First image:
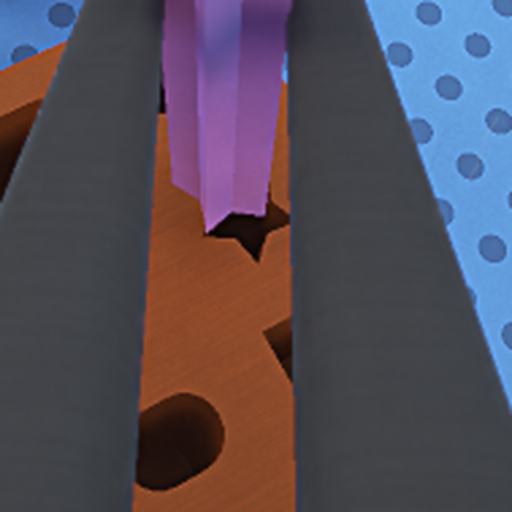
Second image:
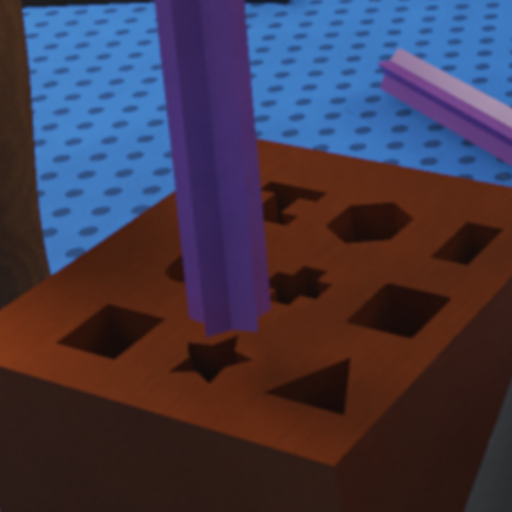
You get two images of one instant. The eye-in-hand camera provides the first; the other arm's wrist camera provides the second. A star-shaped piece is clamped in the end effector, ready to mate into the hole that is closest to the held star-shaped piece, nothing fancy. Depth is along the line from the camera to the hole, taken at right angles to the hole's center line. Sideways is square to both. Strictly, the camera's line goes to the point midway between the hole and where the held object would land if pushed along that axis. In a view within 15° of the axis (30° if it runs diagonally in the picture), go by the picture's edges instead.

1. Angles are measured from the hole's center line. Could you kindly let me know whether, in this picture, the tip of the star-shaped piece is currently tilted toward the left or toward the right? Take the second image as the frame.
The tip is tilted toward the left.

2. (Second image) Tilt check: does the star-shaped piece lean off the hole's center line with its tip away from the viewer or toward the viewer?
toward

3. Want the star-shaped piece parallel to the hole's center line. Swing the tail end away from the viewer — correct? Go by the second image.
no
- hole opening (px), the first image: [246, 213]
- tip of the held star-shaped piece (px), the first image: [223, 185]
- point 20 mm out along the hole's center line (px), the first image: [268, 163]
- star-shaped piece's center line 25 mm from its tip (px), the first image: [225, 129]
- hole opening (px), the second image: [211, 358]
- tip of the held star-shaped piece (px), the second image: [230, 319]
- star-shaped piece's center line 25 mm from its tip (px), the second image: [217, 177]
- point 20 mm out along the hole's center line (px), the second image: [188, 256]
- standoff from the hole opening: 7 mm
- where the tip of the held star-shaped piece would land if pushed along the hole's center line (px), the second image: [238, 353]
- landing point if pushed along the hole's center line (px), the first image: [217, 201]
